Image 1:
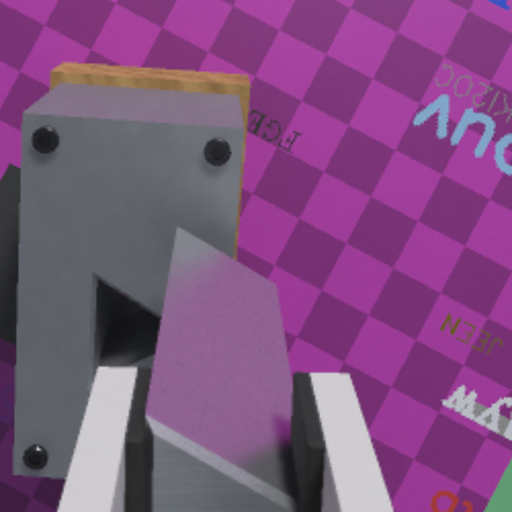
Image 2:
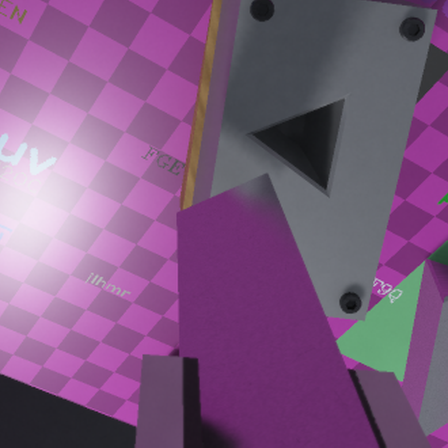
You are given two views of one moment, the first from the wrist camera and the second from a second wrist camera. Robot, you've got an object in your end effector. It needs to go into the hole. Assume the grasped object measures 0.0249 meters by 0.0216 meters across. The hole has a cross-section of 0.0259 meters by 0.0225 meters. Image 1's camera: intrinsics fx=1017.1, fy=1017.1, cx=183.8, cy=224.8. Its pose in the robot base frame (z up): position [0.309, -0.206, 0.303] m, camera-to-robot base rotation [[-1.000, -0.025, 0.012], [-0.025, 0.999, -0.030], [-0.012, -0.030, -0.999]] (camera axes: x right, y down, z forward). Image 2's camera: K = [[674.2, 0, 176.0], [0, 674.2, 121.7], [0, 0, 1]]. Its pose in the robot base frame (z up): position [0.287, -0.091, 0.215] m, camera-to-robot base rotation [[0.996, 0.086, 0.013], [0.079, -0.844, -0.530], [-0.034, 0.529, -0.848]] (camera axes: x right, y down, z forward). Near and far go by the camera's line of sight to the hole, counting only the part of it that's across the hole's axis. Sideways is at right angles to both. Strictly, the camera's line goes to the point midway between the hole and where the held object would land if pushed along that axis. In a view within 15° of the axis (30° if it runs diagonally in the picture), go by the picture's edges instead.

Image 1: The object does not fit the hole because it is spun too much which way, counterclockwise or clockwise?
counterclockwise
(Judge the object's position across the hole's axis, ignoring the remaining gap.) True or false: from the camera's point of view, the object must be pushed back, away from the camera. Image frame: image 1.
True
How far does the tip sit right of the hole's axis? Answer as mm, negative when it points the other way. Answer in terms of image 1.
16.8
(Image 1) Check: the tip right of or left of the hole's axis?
right
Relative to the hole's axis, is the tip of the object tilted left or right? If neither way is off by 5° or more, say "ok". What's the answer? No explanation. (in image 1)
ok
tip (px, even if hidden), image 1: (209,280)
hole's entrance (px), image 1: (126,334)
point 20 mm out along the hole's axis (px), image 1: (118,368)
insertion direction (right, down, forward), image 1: [0.03, -0.25, 0.97]
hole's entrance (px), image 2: (308,142)
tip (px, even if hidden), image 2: (233,215)
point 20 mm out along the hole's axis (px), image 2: (324,168)
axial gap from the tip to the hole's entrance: 11.2 mm
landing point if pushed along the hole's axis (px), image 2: (229,198)
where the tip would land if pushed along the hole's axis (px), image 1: (210,265)
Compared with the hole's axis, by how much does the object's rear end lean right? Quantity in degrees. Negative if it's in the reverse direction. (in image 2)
0
